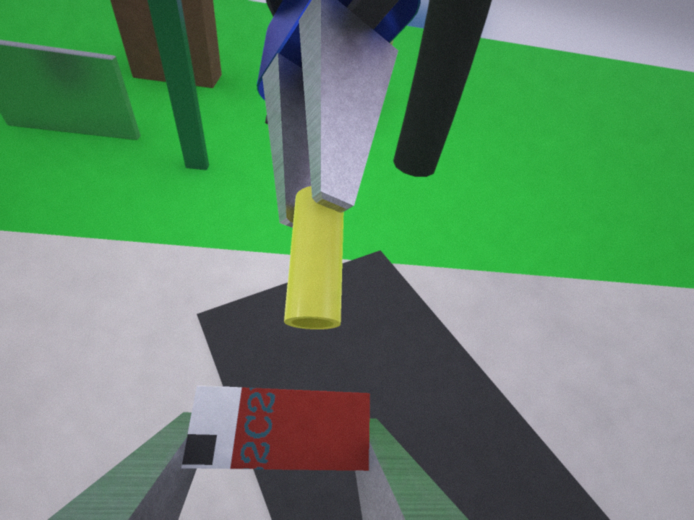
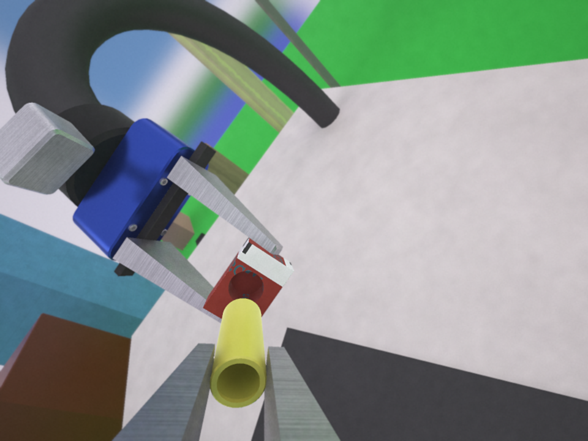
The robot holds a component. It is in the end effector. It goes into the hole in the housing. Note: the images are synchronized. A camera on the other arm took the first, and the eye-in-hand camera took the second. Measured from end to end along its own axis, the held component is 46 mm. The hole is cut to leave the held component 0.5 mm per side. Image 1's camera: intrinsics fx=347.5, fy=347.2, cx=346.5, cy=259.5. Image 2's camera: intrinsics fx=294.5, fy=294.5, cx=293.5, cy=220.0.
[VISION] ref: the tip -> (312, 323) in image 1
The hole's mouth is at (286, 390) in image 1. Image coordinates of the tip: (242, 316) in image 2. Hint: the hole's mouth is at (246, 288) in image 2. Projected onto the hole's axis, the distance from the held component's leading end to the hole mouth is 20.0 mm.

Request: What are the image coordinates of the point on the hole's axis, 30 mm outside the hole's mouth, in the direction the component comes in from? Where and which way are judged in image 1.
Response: (296, 288)

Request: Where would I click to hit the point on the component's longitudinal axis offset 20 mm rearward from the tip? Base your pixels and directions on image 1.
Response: (316, 264)

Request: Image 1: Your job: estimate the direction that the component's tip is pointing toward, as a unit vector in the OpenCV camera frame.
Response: [-0.02, 0.92, -0.40]

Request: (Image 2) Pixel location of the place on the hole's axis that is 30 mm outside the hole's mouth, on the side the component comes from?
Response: (243, 312)

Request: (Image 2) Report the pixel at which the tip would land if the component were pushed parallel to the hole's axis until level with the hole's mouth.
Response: (244, 299)

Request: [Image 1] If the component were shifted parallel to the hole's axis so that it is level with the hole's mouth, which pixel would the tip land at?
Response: (307, 391)

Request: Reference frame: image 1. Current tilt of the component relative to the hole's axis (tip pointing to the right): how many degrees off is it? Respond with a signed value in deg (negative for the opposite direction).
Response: 1

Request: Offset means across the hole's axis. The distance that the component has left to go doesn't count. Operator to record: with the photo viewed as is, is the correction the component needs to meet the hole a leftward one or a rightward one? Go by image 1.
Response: Leftward

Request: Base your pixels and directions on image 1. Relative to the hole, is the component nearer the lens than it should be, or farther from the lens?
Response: Farther

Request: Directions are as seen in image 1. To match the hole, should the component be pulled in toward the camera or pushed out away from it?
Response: Pulled in

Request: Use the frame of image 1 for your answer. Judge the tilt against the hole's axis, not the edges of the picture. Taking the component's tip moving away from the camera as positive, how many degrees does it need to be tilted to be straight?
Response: 2°

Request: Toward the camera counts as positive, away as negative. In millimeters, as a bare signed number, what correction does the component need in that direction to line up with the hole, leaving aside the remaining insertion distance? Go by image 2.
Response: 6.5

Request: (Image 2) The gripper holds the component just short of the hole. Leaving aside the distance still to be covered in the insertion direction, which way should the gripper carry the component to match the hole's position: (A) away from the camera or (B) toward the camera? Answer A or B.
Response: B
